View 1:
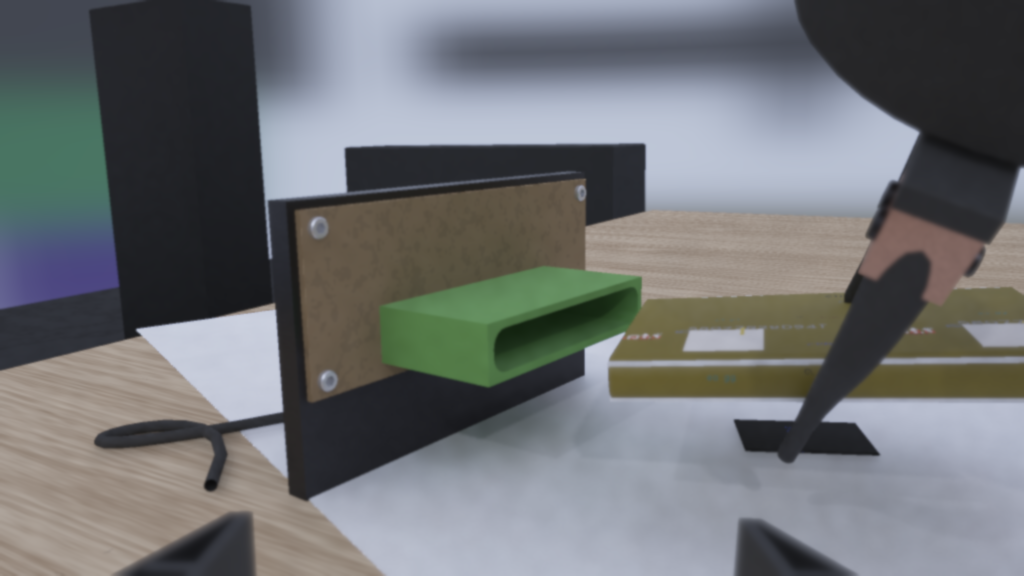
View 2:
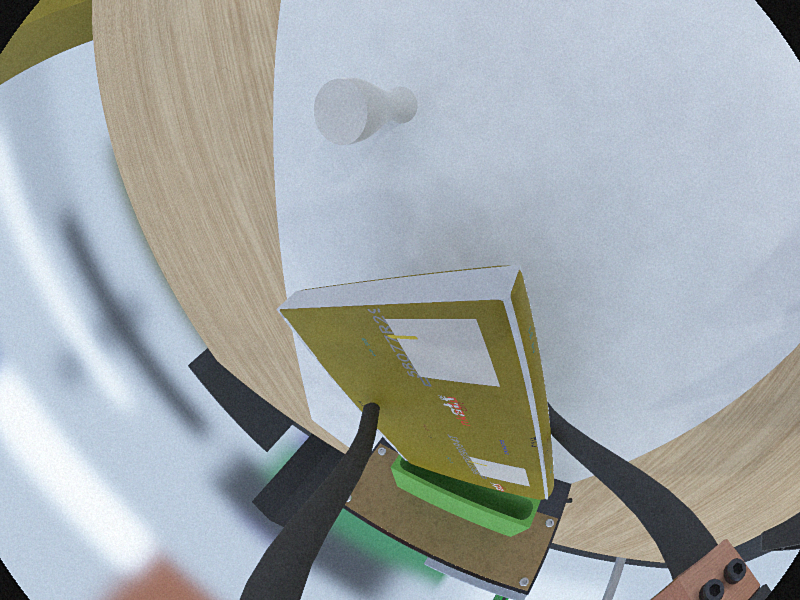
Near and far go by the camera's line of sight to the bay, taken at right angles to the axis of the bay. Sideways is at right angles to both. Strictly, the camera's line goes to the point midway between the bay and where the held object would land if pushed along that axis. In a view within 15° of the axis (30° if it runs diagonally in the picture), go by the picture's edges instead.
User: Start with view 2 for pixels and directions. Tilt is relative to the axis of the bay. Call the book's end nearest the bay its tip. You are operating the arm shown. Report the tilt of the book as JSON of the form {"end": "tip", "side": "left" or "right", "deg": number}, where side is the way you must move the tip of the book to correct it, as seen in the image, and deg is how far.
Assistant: {"end": "tip", "side": "left", "deg": 21}
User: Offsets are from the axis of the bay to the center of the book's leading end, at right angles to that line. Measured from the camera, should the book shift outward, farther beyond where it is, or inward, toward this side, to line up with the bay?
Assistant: Inward
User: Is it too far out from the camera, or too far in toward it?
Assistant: Too far out from the camera, 2.5 mm.
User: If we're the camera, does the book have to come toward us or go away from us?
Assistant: toward us
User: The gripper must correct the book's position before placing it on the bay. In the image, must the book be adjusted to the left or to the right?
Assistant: To the left
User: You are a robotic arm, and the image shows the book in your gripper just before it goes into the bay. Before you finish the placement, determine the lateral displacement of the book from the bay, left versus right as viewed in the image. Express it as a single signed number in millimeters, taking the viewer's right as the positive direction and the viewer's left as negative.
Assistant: +1.4 mm
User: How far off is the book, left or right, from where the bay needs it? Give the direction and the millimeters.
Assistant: 1.4 mm right
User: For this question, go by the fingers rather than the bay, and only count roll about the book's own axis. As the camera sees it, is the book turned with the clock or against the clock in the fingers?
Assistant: with
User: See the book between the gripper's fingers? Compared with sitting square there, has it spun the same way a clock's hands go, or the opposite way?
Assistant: It has spun the same way as a clock's hands, by 33°.
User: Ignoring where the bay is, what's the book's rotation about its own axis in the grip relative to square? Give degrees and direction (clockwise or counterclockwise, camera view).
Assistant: 33° clockwise
